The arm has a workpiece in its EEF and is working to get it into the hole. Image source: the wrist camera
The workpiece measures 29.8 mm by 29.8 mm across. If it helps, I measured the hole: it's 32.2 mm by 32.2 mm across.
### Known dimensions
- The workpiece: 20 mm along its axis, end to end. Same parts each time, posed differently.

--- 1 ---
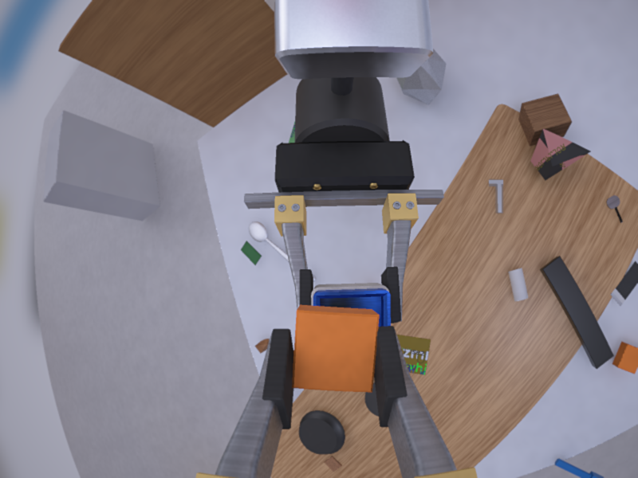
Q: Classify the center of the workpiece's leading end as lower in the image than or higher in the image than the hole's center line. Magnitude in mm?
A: 0.7 mm higher
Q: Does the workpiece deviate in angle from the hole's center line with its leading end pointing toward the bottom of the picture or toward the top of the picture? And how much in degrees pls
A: 2° down
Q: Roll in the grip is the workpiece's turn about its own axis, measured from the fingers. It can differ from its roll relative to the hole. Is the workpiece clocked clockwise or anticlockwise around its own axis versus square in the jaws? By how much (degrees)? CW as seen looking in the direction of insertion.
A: 5° clockwise
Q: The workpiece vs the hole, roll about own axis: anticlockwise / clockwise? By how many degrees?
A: 5° clockwise
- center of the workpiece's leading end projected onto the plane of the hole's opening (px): [332, 328]
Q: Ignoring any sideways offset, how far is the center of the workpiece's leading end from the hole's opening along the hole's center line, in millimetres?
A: Unclear from nearly end-on: roughly 13 to 31 mm. A side view would help.

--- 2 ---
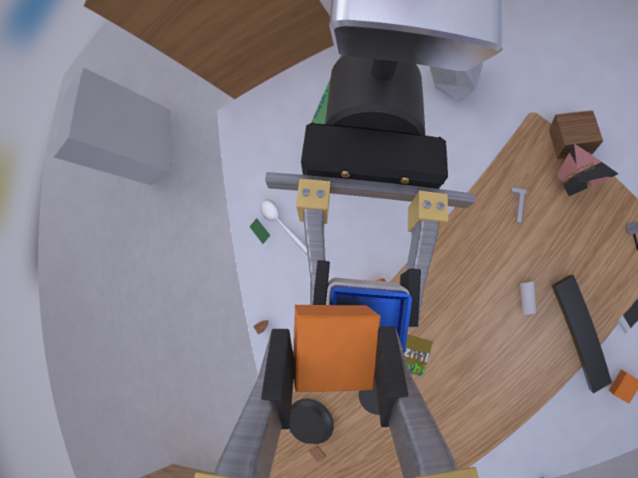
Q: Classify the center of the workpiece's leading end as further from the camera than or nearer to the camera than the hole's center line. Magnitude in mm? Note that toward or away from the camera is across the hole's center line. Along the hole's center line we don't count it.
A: 4.6 mm nearer
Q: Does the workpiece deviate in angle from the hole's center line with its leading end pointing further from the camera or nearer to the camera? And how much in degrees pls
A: 3° nearer
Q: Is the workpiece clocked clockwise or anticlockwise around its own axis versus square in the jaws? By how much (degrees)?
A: 4° clockwise
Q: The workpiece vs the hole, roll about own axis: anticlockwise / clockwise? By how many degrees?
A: 3° anticlockwise
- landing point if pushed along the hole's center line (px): [329, 328]
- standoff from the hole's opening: 17.9 mm

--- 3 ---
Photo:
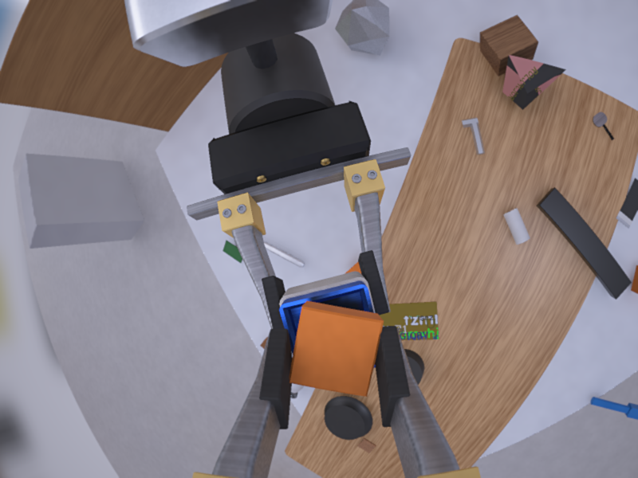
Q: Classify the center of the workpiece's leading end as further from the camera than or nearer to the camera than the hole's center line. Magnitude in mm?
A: 0.7 mm further
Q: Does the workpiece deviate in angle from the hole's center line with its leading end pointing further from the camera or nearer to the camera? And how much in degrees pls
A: 7° further
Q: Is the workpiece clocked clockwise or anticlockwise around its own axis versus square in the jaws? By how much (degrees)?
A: 12° clockwise
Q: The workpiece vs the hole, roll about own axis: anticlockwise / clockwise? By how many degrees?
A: 25° clockwise
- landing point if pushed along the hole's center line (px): [335, 338]
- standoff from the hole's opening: 4.3 mm

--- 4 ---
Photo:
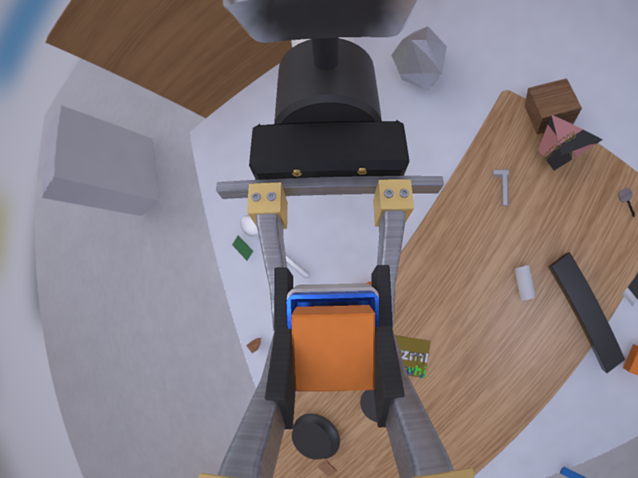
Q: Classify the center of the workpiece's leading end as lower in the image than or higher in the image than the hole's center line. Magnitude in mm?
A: 0.0 mm
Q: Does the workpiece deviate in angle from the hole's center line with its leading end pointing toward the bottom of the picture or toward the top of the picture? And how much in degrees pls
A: 0°
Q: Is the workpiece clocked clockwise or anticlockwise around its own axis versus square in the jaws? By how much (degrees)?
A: 0°
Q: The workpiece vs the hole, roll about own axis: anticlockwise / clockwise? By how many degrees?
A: 0°
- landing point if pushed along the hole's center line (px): [333, 339]
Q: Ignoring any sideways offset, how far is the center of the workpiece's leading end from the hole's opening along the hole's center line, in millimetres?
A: Unclear from nearly end-on: roughly 0 to 5 mm. A side view would help.

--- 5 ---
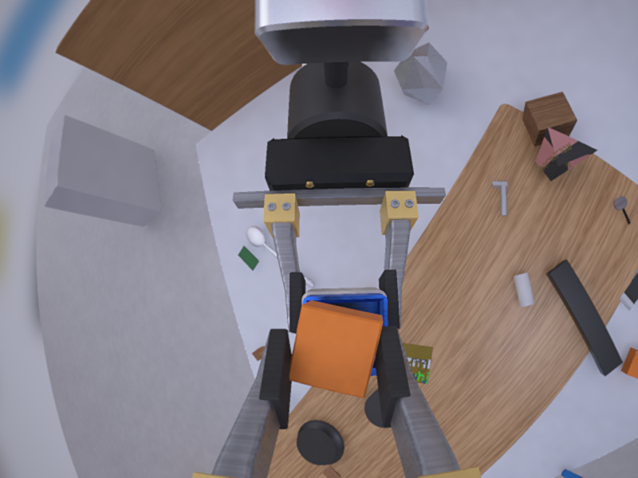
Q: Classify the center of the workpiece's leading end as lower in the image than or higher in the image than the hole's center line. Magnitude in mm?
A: 1.1 mm higher
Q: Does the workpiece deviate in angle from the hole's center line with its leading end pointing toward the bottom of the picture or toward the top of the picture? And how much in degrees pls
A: 1° down
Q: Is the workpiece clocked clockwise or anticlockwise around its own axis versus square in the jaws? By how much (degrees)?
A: 13° clockwise
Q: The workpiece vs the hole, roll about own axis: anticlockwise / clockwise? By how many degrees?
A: 13° clockwise
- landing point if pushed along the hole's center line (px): [338, 335]
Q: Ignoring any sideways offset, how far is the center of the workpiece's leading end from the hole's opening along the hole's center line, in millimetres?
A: Unclear from nearly end-on: roughly 0 to 17 mm. A side view would help.

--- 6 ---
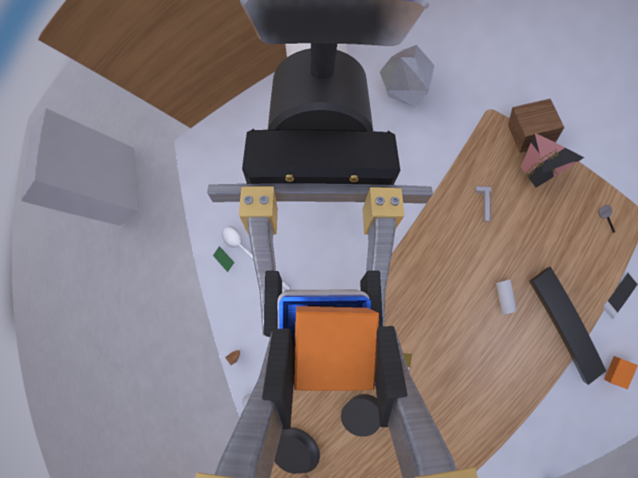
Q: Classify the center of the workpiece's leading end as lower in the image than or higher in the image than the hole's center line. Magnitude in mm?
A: 0.4 mm higher
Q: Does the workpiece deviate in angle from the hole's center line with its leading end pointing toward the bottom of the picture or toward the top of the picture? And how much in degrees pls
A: 0°
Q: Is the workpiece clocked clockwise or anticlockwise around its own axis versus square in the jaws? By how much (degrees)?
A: 4° clockwise
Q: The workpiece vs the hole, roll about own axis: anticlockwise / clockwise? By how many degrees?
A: 2° clockwise
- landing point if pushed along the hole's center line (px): [330, 341]
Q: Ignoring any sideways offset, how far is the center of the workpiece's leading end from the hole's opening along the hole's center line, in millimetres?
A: Unclear from nearly end-on: roughly 0 to 4 mm. A side view would help.

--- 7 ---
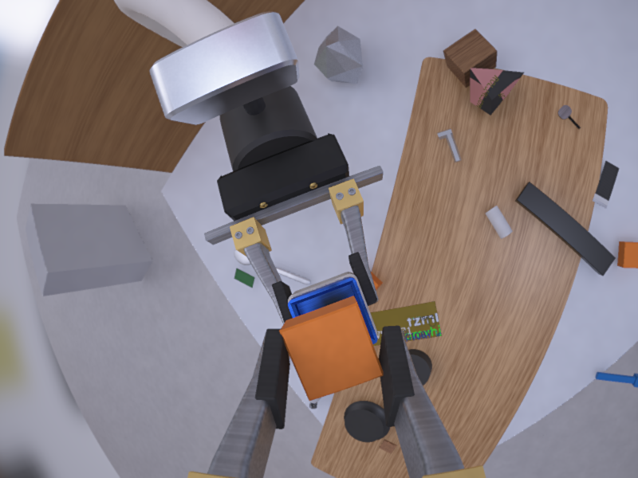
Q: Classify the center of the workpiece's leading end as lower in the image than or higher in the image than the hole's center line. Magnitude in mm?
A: 0.6 mm higher
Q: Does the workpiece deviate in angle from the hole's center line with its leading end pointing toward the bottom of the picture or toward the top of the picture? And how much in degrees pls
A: 0°
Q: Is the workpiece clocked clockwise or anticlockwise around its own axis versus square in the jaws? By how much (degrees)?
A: 19° anticlockwise
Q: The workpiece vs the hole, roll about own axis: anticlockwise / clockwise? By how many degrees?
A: 0°
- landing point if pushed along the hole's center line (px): [332, 321]
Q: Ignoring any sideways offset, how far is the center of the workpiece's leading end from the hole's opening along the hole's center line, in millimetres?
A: Unclear from nearly end-on: roughly 24 to 43 mm. A side view would help.

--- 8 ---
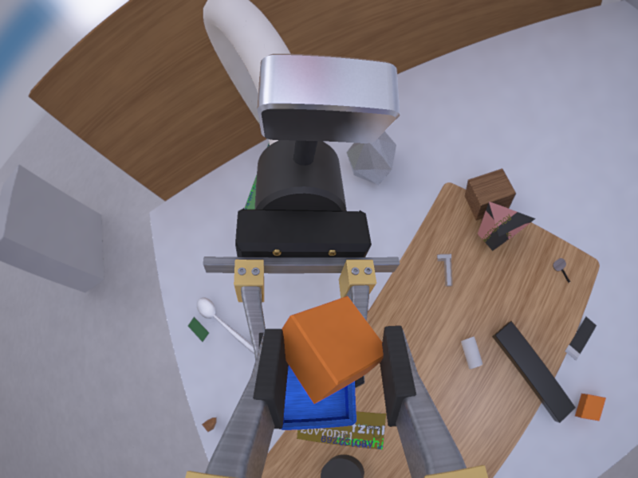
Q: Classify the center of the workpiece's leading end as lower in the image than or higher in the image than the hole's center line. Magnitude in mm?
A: 16.8 mm higher
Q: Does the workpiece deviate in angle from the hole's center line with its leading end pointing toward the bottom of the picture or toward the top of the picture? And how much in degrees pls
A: 29° down
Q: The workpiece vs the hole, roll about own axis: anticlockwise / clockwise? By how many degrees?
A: 25° anticlockwise
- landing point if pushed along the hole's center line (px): [313, 357]
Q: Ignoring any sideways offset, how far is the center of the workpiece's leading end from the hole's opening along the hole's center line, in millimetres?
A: Unclear from nearly end-on: roughly 12 to 30 mm. A side view would help.
